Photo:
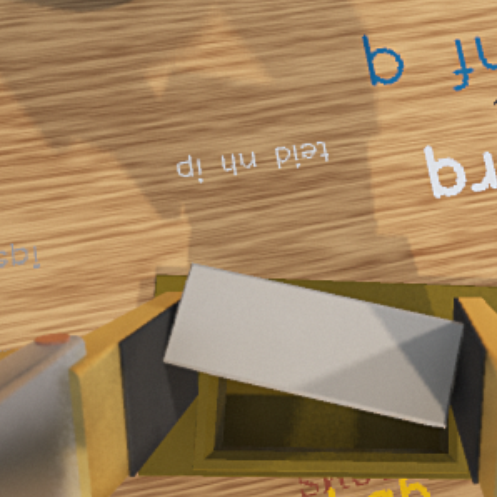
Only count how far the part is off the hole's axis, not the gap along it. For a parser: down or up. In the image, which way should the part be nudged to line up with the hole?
down
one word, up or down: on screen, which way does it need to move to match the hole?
down
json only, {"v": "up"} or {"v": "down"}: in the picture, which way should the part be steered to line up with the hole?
{"v": "down"}
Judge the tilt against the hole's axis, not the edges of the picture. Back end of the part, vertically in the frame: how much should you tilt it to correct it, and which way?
2°, down
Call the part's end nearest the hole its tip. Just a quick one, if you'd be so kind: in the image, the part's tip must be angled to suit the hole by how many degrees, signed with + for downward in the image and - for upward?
-2°
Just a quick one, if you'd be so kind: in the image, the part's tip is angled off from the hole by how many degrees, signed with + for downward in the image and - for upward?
+2°
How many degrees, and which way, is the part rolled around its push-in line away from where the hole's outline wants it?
12° clockwise.
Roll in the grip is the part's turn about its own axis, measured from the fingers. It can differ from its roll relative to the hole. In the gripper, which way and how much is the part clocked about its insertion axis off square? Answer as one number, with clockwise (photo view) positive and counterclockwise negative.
12°
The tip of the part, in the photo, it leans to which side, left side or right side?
right
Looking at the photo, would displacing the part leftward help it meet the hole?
No
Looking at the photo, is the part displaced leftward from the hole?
Yes
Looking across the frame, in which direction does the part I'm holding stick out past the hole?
To the left.
